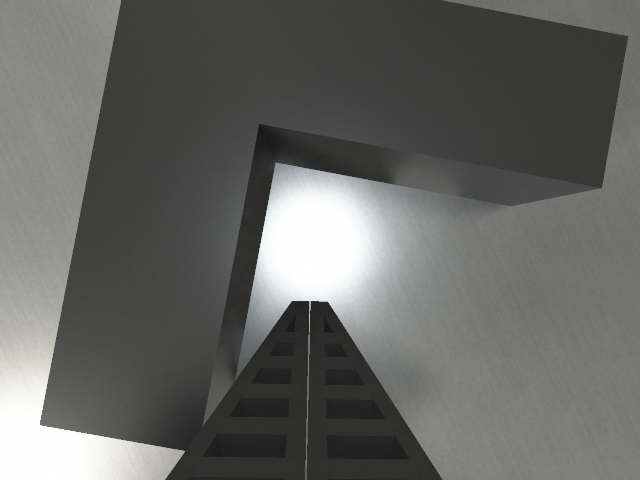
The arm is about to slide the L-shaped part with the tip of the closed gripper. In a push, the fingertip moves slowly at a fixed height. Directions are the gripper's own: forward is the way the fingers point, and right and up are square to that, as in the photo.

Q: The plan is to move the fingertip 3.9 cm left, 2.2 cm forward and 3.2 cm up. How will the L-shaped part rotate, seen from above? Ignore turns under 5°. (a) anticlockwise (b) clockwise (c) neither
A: b

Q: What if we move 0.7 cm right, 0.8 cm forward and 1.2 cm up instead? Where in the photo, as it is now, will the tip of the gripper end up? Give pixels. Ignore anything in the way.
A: [344, 245]
